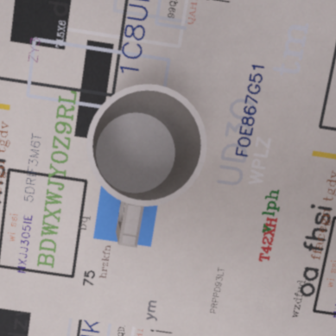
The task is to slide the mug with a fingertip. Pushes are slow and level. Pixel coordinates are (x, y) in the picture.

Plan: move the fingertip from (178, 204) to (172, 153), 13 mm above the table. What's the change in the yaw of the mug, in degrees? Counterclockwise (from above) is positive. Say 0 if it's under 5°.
32
